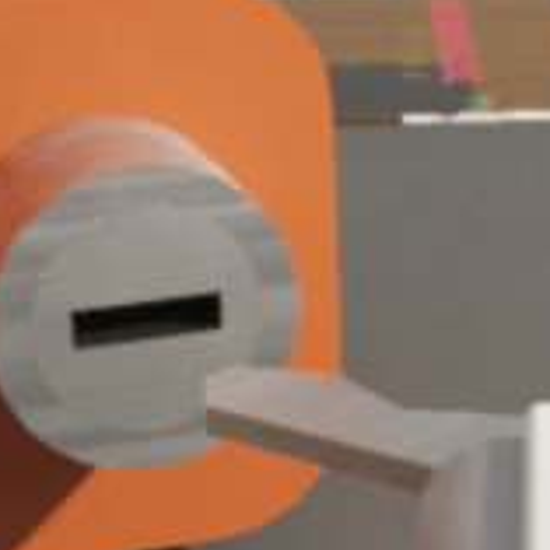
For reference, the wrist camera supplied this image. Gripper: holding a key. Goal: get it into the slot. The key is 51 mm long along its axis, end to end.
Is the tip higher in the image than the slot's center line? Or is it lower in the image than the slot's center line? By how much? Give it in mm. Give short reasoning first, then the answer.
Tip at (220,386), slot at (147,320)
Gap along the axis ≈ 14.2 mm
Pushed straight in, it lands at (154,310)
Its miss has a component of 9.2 px up in the image
Scale that way ≈ 15.18 px/mm
Offset = 9.2 / 15.18 = 0.6 mm
=> higher, 0.6 mm
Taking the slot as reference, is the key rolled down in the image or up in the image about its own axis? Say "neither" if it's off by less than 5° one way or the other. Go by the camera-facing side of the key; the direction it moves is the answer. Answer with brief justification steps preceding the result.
Across its tip, its midline runs from (219,371) to (221,401)
Matched to the slot, that would run from (219,371) to (221,401)
So it's rolled about 0°
=> neither
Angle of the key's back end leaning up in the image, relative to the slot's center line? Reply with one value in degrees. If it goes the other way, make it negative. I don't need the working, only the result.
1
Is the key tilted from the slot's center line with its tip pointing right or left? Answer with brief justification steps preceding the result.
Tip at (220,386)
10 mm back along its center line: (352,421)
If it were straight, that would be at (273,447)
The difference has a component of 89.0 px right
At about 17.36 px/mm, that's 89.0 / 17.36 = 5.1 mm
Its back end leans asin(5.1 / 10) = 31° that way, so its tip points left
=> left
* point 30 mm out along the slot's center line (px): (297,497)
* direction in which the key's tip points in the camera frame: [-0.80, -0.22, 0.55]
